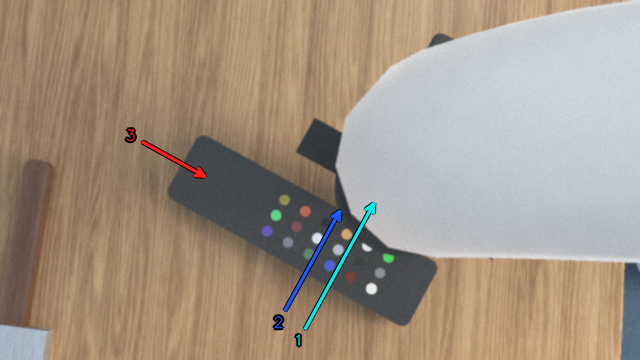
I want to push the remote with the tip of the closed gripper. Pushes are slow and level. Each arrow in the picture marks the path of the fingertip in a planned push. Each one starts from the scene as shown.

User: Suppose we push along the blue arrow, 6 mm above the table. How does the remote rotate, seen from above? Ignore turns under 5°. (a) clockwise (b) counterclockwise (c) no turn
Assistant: b

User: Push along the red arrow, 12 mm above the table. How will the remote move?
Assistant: It slides along with almost no turn.
